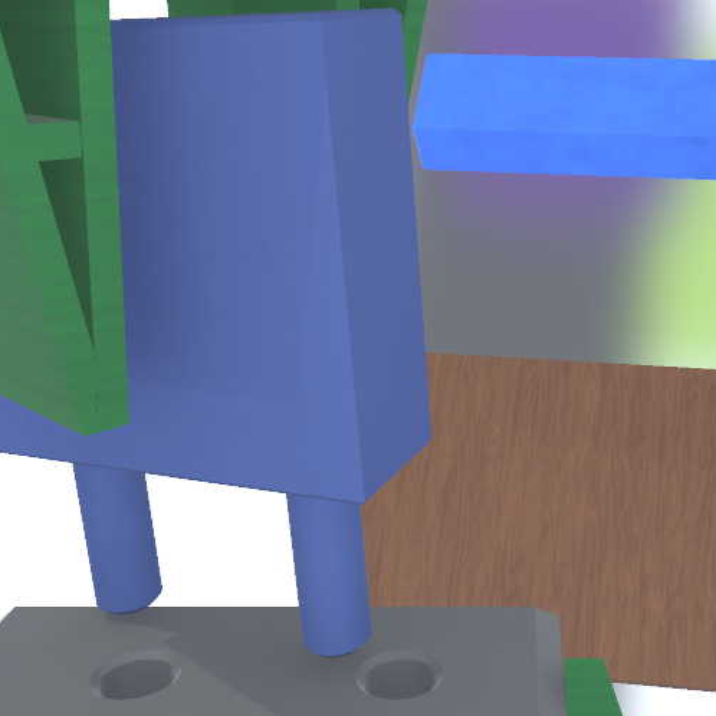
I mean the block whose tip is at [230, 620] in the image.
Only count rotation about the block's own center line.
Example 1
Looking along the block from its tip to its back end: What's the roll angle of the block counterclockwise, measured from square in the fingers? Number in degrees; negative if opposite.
-19
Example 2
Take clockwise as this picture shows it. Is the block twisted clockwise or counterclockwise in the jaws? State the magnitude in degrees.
19 deg counterclockwise
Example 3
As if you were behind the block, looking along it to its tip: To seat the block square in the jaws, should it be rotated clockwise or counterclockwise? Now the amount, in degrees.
19 deg clockwise
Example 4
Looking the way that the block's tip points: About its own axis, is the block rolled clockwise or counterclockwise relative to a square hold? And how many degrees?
19 deg counterclockwise
